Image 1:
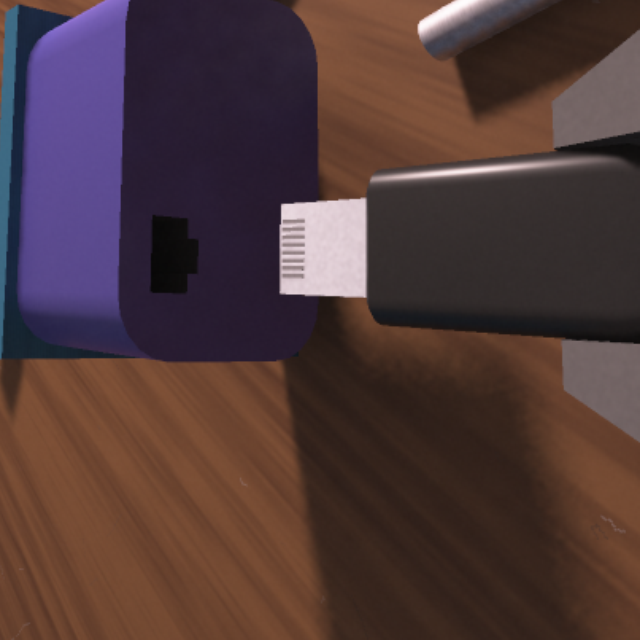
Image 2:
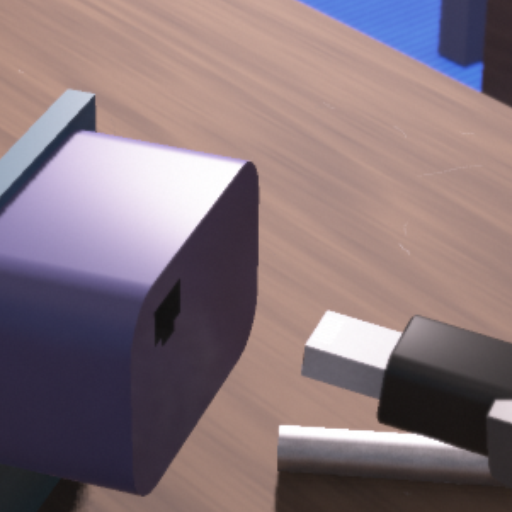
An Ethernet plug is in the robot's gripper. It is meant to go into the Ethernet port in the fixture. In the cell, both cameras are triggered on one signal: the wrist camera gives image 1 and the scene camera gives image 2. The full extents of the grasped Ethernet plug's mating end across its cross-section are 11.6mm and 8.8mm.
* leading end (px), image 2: (313, 342)
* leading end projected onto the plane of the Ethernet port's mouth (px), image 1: (169, 255)
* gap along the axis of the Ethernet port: 27.4 mm
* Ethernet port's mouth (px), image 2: (167, 312)
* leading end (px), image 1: (295, 250)
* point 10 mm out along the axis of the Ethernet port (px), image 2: (220, 323)
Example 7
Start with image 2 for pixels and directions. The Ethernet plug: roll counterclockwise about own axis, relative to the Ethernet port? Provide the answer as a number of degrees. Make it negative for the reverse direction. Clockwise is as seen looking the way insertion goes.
0.0
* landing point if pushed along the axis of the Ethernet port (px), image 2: (167, 311)
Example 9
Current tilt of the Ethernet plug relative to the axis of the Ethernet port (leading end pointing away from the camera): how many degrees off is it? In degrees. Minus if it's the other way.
-2.9
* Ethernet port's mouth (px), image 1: (169, 254)
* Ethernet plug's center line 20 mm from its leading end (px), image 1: (441, 248)
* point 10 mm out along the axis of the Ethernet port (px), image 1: (210, 253)
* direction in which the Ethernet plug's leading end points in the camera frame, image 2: [-0.94, -0.28, 0.20]
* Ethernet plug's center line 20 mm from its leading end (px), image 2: (422, 375)
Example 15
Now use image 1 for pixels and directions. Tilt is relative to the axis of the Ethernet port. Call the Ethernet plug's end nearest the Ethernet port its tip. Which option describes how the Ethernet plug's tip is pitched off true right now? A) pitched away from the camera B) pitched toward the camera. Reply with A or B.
B
